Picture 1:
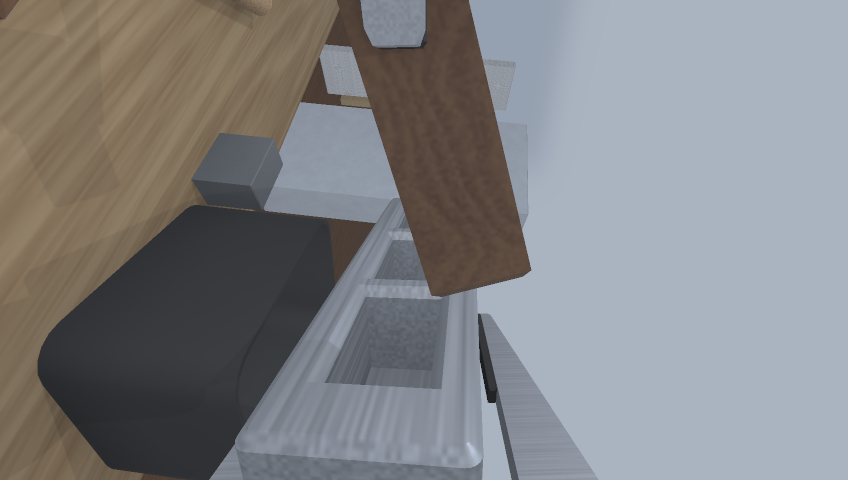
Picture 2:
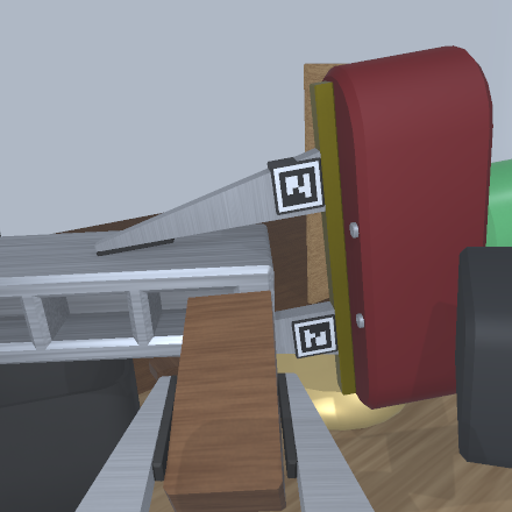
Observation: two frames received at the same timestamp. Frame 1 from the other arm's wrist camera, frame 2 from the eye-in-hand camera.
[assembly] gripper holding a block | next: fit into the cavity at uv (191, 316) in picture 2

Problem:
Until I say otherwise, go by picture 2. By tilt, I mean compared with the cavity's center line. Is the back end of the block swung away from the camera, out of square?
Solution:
Yes
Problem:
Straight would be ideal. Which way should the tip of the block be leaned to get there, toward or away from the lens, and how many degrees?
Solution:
Away from the lens, 16°
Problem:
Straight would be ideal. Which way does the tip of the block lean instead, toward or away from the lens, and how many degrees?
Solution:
Toward the lens, 16°
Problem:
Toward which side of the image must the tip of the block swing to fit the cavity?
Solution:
Right
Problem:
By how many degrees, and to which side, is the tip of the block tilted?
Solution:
2° to the left
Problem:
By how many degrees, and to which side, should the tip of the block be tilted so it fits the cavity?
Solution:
2° to the right
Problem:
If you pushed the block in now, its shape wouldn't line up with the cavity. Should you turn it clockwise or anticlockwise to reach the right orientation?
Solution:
Turn it clockwise.
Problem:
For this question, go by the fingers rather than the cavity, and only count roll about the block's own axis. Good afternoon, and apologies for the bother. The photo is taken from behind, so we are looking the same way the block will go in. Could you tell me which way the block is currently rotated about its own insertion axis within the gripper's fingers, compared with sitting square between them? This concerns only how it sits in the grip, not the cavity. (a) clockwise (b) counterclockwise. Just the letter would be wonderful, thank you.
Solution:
b
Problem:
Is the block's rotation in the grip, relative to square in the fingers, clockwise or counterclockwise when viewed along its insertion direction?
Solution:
Counterclockwise
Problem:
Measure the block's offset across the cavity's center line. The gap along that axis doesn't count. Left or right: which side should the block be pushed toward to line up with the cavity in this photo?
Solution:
left
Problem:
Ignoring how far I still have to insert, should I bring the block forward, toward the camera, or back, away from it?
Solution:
I should bring it back.
